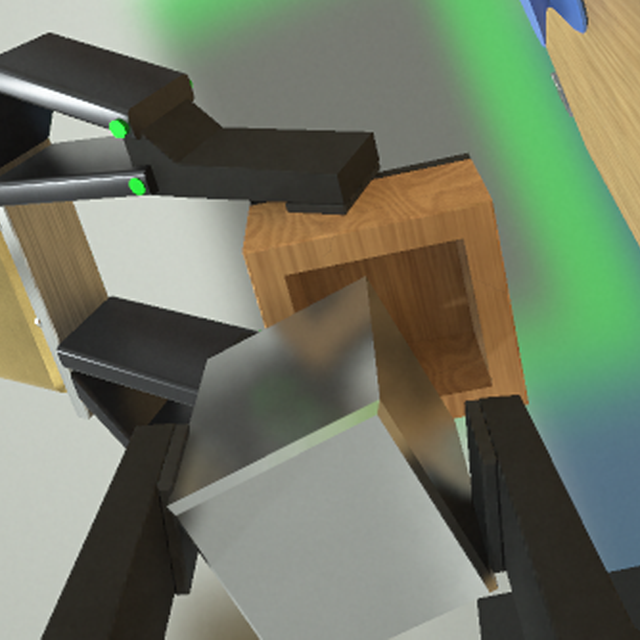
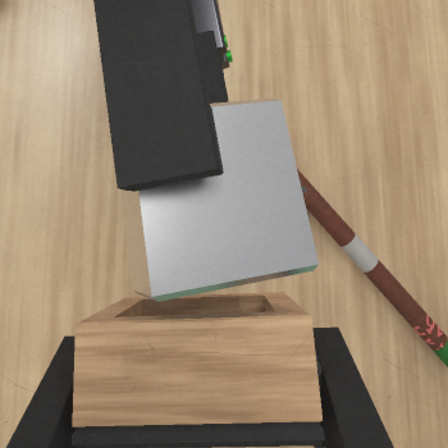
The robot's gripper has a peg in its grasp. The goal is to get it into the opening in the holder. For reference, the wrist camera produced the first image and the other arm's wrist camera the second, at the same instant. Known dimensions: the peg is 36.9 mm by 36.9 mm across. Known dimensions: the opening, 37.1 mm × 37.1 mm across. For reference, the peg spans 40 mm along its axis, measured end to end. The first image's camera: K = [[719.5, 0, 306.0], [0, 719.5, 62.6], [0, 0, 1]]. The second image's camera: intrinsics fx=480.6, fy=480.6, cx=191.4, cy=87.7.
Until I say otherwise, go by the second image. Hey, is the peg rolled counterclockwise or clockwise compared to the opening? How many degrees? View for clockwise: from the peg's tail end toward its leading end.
Counterclockwise, 17°

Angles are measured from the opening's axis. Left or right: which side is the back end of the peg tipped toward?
Left

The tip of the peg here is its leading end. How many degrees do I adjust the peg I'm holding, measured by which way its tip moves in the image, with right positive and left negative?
-7°

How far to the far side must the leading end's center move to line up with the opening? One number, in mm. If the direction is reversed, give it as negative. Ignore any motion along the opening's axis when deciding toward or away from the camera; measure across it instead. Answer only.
14.5

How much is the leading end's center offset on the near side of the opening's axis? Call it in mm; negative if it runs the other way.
14.5

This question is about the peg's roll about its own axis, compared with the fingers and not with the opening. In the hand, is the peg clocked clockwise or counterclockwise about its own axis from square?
Counterclockwise
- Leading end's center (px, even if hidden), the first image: [331, 387]
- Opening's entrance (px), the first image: [391, 332]
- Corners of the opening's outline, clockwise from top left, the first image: [283, 275], [463, 238], [492, 386], [324, 418]
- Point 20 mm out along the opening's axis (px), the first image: [403, 404]
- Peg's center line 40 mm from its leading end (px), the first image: [333, 553]
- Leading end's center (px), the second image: [216, 283]
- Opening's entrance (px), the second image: [198, 304]
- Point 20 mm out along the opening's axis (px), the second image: [195, 226]
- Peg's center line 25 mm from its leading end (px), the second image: [199, 180]
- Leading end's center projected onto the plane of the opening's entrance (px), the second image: [218, 311]
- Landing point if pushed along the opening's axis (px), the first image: [330, 366]

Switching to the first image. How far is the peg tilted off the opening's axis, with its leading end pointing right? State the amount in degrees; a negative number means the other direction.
1

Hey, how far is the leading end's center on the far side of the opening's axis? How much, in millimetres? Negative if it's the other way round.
7.2

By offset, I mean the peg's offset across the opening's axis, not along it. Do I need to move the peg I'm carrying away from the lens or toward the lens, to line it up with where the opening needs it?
I need to move it toward the lens.

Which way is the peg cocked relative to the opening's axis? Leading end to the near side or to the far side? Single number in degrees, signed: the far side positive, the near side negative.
7

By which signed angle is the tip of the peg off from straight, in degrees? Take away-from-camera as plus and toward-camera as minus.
+7°
